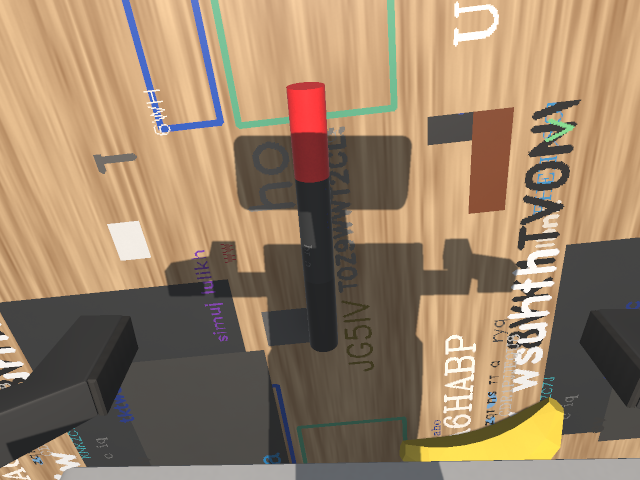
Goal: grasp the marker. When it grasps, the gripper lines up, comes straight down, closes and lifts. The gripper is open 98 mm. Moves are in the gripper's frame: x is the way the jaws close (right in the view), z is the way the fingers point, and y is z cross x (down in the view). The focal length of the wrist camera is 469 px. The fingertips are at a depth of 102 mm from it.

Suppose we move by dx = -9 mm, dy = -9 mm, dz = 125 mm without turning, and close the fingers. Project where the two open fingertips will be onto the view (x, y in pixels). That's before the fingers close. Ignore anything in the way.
(204, 128) and (426, 126)

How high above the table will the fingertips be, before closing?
5 mm

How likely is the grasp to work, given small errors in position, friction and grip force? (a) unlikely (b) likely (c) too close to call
b
